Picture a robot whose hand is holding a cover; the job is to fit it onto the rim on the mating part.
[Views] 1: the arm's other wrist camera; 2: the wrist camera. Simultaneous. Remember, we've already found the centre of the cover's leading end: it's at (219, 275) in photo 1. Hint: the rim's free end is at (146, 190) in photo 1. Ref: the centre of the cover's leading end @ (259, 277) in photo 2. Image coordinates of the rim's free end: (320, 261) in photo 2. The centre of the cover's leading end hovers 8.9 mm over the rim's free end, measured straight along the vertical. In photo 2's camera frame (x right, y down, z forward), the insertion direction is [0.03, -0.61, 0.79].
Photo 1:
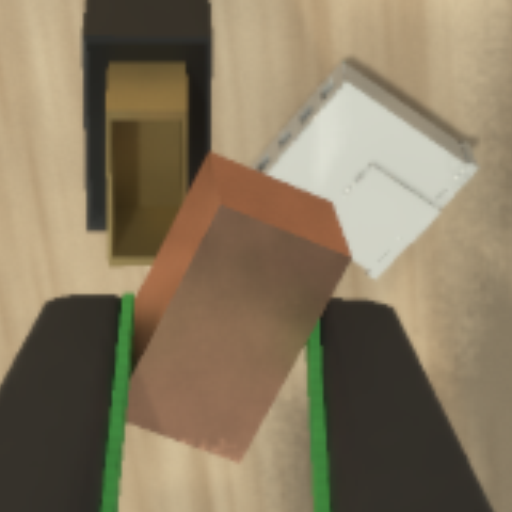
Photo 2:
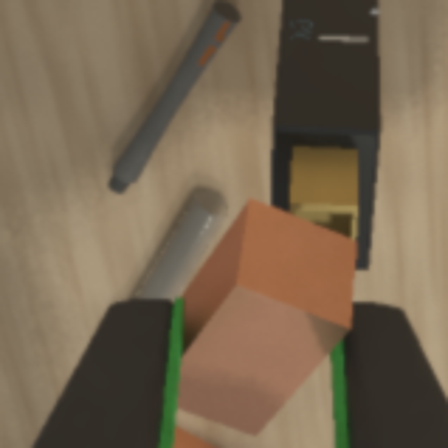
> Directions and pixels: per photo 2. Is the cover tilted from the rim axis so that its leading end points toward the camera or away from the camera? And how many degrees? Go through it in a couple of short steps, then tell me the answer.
If it were straight, the cover would be seen about 43° from end-on
It's seen about 49° from end-on
Its rear end leans 49 - 43 = 6° away from the camera, so its leading end points toward the camera
Answer: 6° toward

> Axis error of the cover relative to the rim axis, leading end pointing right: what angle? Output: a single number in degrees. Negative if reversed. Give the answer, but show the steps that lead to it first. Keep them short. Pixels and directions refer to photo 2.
Leading end at (259, 277)
10 mm back along its center line: (250, 342)
If it were straight, that would be at (254, 337)
The difference has a component of 4.1 px left
At about 8.74 px/mm, that's 4.1 / 8.74 = 0.5 mm
Its rear end leans asin(0.5 / 10) = 3° that way, so its leading end points right
Answer: +3

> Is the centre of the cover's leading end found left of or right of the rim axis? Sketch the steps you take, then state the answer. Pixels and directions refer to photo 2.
Leading end at (259, 277), rim at (320, 261)
Gap along the axis ≈ 8.9 mm
Pushed straight on, it lands at (263, 228)
Its miss has a component of 59.1 px left
Scale that way ≈ 7.93 px/mm
Offset = 59.1 / 7.93 = 7.5 mm
Answer: Left

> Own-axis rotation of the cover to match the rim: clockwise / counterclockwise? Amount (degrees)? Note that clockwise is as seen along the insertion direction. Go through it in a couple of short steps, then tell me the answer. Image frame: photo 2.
Across its leading end, its midline runs from (207, 256) to (310, 297)
Matched to the rim, that would run from (202, 272) to (316, 281)
So it's rolled about 25° clockwise
Answer: 25° counterclockwise

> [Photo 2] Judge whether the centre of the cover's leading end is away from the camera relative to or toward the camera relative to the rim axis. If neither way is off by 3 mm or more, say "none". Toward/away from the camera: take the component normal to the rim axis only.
Toward

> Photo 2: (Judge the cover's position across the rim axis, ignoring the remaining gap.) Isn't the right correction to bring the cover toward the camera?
No

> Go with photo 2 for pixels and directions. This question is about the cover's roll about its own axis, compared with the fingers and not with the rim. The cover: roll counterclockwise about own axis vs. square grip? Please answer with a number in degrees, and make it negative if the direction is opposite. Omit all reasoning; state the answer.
-25

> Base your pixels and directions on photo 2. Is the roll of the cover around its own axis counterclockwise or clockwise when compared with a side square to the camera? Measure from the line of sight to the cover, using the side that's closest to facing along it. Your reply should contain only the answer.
Clockwise
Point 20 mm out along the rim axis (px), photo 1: (144, 294)
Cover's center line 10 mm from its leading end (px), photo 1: (227, 322)
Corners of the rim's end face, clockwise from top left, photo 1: (105, 109), (187, 109), (186, 266), (108, 266)
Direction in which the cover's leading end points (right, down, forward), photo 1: [-0.11, -0.36, 0.93]
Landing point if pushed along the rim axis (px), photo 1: (216, 230)

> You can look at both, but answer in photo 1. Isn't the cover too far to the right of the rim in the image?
Yes

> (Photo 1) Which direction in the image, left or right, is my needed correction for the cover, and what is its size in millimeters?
Left, 7.3 mm
